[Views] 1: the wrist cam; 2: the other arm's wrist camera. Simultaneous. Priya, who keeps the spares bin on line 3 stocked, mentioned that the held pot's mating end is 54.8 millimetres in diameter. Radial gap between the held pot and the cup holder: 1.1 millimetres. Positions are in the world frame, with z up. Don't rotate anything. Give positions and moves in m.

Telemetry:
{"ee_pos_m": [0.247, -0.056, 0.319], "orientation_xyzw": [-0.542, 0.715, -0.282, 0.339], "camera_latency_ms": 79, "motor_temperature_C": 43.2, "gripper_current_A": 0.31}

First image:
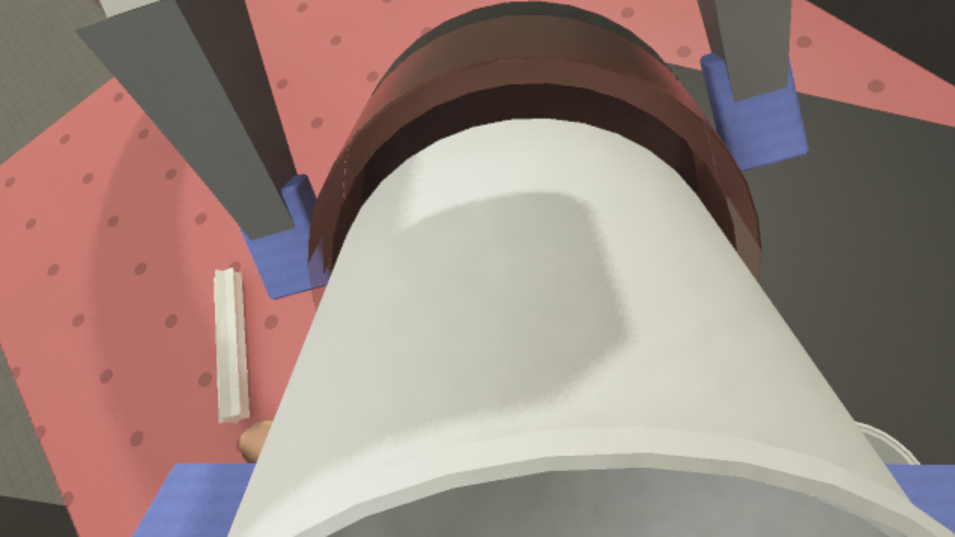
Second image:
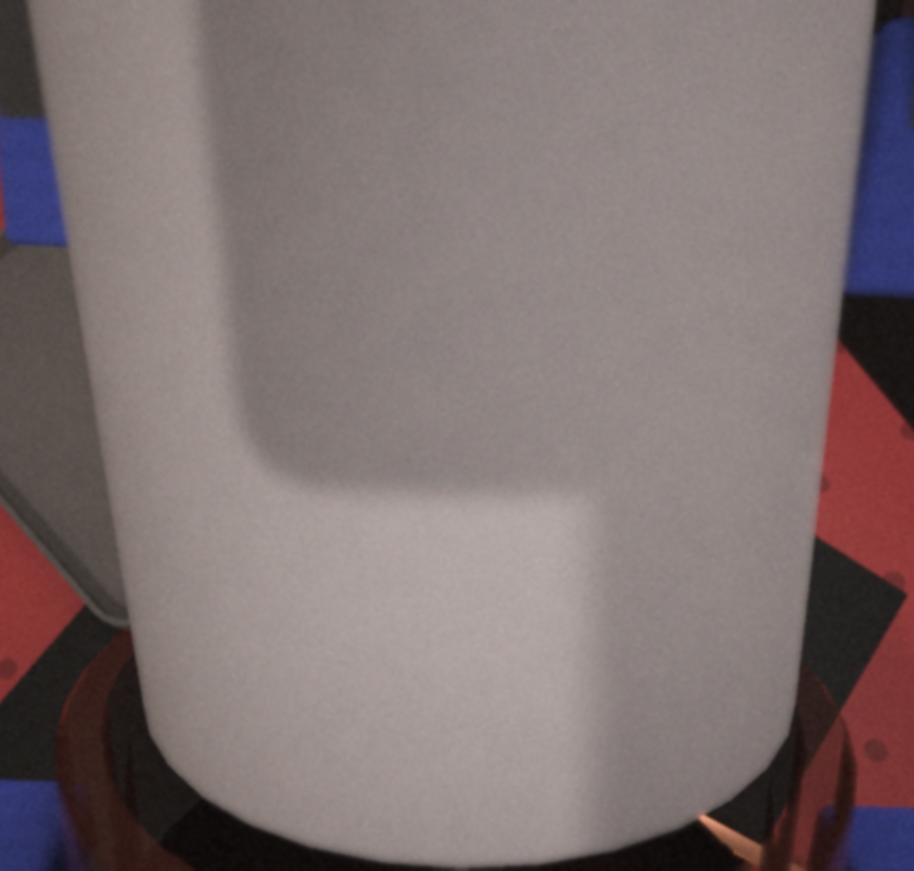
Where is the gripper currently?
[0.247, -0.056, 0.319]

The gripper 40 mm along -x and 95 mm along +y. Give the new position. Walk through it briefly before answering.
Now at [0.247, -0.056, 0.319]
Move by [-0.040, 0.095, 0.000]
x: 0.247 - 0.040 = 0.207
y: -0.056 + 0.095 = 0.039
z: 0.319 + 0.000 = 0.319
Answer: [0.207, 0.039, 0.319]
